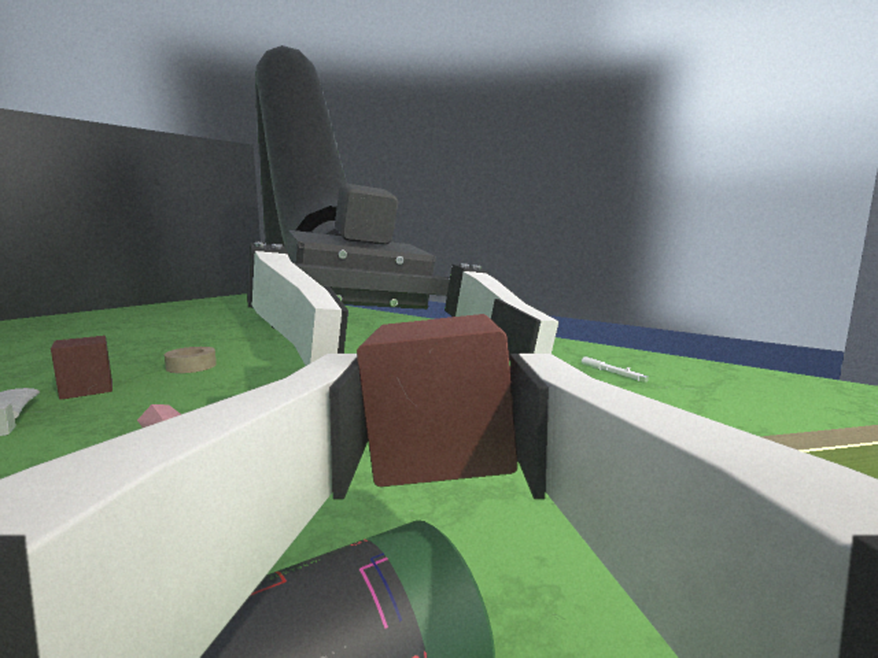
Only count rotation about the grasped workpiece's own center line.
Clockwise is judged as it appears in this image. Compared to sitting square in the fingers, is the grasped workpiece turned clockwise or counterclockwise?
counterclockwise
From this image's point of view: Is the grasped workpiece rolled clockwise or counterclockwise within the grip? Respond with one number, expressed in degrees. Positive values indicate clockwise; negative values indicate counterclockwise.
-6
